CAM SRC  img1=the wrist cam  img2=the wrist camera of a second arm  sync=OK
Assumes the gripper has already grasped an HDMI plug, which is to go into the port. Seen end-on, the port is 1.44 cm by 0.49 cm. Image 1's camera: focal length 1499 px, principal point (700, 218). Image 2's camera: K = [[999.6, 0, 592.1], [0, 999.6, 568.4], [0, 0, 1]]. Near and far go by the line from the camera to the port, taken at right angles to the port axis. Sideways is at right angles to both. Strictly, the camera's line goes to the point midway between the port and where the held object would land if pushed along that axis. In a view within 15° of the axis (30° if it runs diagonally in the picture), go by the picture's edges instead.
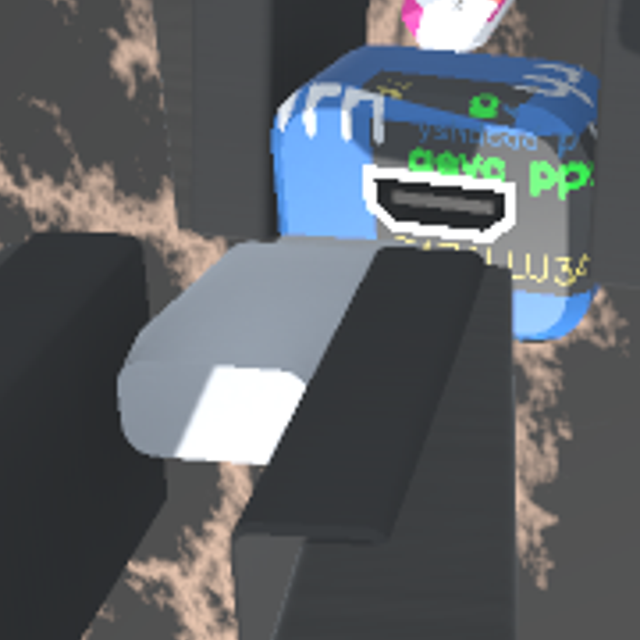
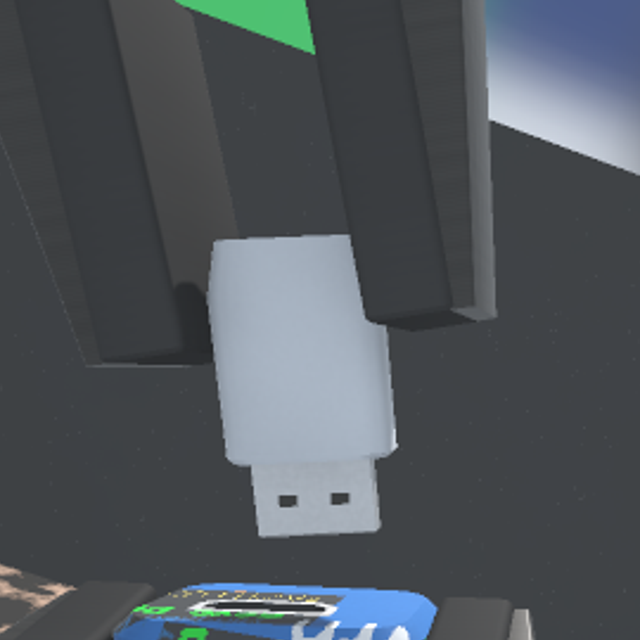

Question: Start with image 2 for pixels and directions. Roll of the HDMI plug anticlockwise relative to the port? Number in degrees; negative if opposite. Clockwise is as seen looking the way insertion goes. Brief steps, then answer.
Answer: Across its tip, its midline runs from (264, 534) to (379, 529)
Matched to the port, that would run from (265, 534) to (379, 529)
So it's rolled about 1° anticlockwise
So: 1
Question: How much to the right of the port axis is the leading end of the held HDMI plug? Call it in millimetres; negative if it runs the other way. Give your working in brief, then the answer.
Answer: Tip at (322, 531), port at (267, 606)
Gap along the axis ≈ 9.1 mm
Pushed straight in, it lands at (322, 604)
Its miss has a component of 54.5 px to the right
Scale that way ≈ 8.54 px/mm
Offset = 54.5 / 8.54 = 6.4 mm
So: 6.4
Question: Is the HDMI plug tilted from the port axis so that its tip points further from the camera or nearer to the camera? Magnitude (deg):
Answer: Further, 2 deg
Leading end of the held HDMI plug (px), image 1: (353, 257)
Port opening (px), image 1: (439, 205)
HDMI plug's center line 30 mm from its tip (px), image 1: (235, 392)
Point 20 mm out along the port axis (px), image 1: (363, 288)
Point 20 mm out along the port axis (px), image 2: (266, 440)
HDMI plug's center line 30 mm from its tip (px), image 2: (295, 276)
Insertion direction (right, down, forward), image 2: [-0.05, 0.99, 0.16]
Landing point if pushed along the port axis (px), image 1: (388, 221)
